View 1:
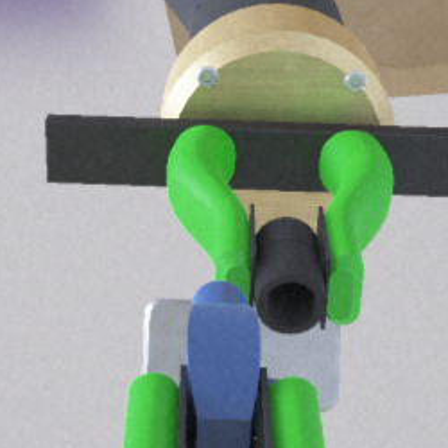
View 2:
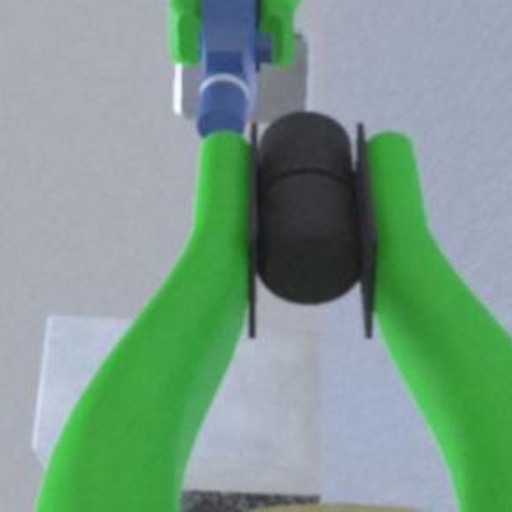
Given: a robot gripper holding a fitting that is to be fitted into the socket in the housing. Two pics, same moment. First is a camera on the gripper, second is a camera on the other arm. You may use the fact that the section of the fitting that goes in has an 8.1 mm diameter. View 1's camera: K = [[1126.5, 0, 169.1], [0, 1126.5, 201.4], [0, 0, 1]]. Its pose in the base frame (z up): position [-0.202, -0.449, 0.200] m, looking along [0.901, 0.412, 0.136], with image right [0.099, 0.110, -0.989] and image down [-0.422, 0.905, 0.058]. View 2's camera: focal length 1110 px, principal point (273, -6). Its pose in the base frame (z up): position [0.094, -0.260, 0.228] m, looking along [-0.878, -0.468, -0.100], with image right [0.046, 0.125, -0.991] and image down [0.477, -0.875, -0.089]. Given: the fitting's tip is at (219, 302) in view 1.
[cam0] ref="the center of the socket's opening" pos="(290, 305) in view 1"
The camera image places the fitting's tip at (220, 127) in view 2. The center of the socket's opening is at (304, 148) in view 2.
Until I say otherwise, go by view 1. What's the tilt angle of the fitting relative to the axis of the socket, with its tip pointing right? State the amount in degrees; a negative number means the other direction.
-1

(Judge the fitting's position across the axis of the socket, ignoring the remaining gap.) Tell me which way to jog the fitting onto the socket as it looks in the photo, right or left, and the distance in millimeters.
Right, 12 millimeters

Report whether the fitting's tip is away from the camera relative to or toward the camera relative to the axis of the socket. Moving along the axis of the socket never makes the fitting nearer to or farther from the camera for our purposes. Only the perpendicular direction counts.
Toward

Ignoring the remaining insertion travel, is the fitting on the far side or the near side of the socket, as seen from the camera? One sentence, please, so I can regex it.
It is on the near side.

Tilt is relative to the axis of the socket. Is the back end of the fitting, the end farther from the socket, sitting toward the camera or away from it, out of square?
Away from it

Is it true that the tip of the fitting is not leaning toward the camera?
No

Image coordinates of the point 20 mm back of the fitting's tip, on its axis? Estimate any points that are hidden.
(220, 380)

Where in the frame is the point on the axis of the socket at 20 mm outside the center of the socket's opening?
(296, 367)

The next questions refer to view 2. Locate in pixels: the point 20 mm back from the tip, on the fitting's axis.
(227, 60)

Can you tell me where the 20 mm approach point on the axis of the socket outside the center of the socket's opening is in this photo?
(301, 69)

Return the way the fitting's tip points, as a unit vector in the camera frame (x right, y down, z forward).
[-0.02, 0.50, -0.87]

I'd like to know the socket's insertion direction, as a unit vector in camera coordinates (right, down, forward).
[0.00, 0.47, -0.88]

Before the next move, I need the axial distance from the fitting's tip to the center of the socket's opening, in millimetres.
26 mm

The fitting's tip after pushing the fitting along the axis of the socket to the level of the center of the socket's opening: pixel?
(212, 235)

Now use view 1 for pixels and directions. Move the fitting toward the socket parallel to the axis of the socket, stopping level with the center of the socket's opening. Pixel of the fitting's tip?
(221, 225)
